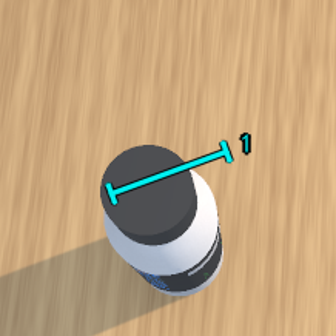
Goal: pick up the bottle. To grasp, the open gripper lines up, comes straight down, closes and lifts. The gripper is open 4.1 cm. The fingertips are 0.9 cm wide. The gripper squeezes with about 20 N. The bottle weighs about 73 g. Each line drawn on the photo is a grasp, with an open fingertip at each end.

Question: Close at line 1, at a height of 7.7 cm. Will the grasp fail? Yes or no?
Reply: Yes
